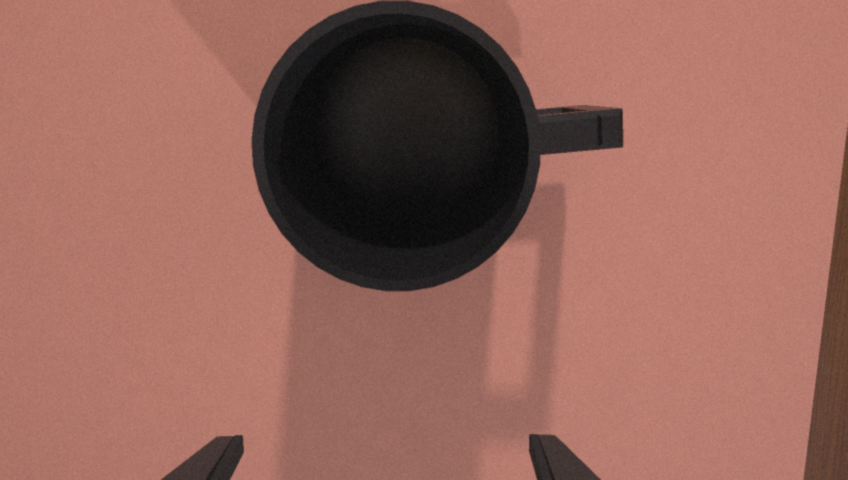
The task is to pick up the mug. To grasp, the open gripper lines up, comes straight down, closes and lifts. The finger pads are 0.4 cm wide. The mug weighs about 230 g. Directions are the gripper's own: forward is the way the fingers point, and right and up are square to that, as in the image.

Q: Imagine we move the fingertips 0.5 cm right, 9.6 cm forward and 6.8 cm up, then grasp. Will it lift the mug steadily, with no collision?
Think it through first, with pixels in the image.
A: Open fingertips: [324, 107] and [507, 106]
Their height above the table: 5.6 cm
Way in: a finger hits the mug at [525, 102].
Answer: No
